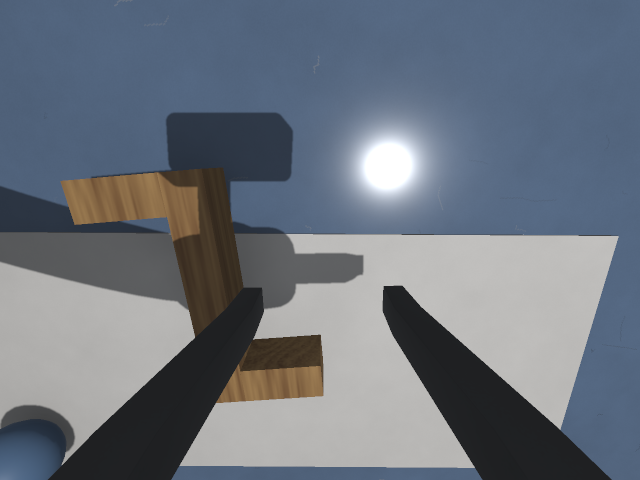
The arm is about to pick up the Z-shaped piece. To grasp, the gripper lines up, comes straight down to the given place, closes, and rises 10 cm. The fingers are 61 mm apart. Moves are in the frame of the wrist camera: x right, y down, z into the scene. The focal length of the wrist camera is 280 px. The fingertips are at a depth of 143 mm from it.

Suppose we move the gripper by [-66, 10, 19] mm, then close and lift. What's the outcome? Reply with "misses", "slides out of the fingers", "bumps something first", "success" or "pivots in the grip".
misses
